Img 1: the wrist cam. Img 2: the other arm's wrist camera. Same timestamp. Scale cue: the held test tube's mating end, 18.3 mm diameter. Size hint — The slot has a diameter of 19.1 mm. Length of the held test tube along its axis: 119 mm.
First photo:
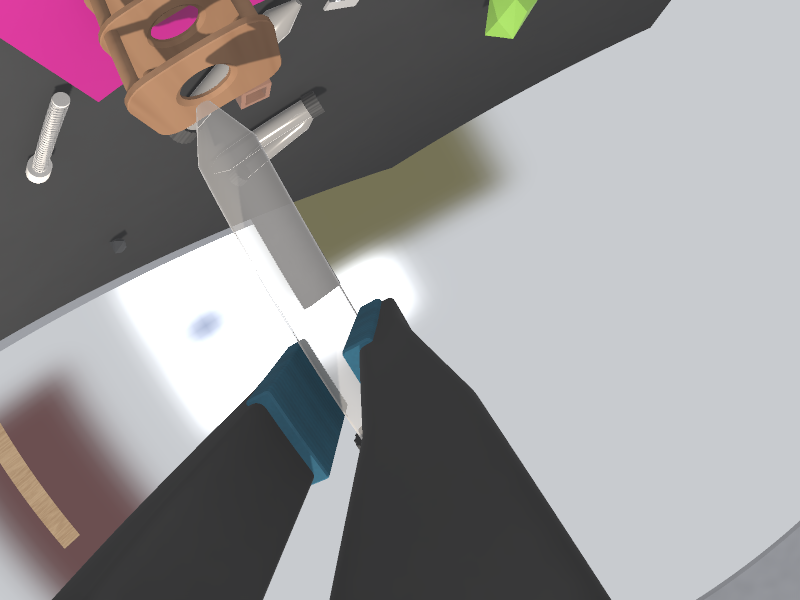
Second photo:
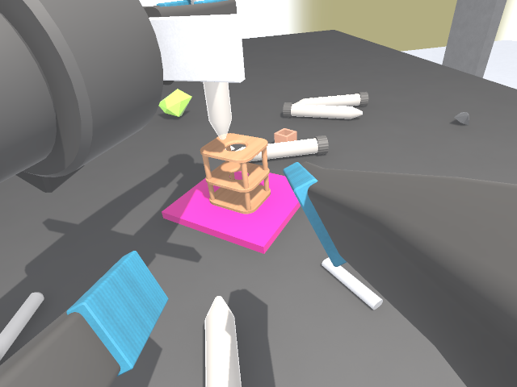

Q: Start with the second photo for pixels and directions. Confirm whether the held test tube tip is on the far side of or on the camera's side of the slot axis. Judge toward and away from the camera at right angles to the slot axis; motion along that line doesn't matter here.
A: camera's side
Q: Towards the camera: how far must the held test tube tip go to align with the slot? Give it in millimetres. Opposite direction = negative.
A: -17
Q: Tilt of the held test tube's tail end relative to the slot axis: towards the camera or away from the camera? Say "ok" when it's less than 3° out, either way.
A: ok
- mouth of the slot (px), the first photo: (207, 85)
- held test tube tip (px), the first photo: (203, 105)
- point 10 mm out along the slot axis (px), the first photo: (219, 107)
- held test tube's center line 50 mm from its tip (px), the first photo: (284, 254)
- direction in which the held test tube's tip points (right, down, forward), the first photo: [-0.48, -0.85, -0.18]
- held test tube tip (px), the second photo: (222, 138)
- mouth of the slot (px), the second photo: (235, 145)
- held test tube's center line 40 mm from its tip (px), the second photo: (216, 89)
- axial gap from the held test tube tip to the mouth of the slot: 15 mm
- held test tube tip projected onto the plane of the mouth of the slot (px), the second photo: (225, 155)
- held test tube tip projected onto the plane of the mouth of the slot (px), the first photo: (183, 66)
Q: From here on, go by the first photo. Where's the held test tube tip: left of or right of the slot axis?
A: left
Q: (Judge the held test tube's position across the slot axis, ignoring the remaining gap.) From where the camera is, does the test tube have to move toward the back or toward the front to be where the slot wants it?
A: back
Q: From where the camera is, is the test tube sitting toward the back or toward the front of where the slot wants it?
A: front
